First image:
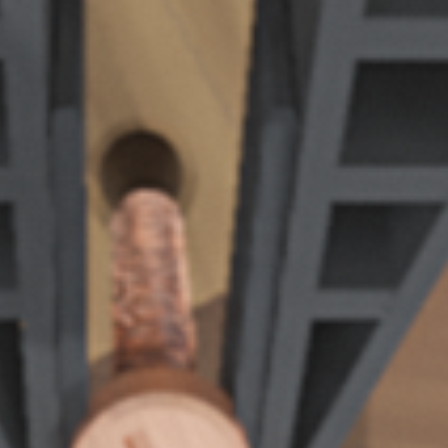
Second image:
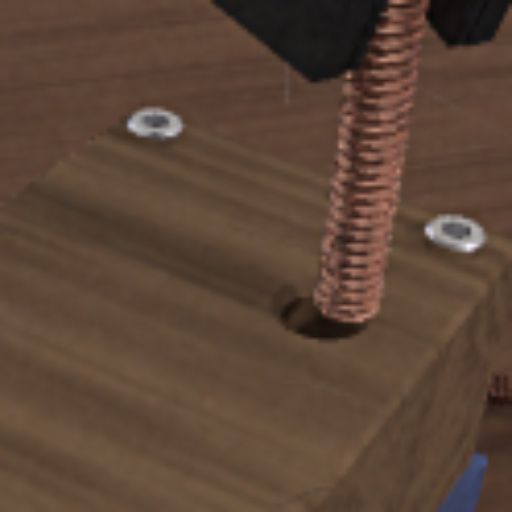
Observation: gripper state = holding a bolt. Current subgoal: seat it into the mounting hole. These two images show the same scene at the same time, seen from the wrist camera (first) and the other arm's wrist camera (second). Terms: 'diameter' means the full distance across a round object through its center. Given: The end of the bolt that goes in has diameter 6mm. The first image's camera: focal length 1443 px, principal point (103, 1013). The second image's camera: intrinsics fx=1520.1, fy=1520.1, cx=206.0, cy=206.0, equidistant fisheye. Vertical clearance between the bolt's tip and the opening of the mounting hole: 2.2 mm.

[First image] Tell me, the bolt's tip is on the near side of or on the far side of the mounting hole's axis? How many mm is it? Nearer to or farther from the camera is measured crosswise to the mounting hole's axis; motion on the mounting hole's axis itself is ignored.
far side, 2.9 mm
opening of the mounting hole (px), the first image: (141, 180)
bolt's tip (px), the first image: (146, 228)
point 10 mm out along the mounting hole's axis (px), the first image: (144, 225)
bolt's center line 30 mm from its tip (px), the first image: (155, 390)
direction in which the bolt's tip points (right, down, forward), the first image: [0.00, -0.74, 0.67]
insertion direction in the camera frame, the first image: [0.00, -0.74, 0.67]
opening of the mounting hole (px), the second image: (321, 308)
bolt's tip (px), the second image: (346, 304)
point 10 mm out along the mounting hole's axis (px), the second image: (334, 217)
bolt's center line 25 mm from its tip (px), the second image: (383, 57)
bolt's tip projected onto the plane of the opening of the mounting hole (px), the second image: (343, 324)
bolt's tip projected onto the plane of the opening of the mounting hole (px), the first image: (145, 218)
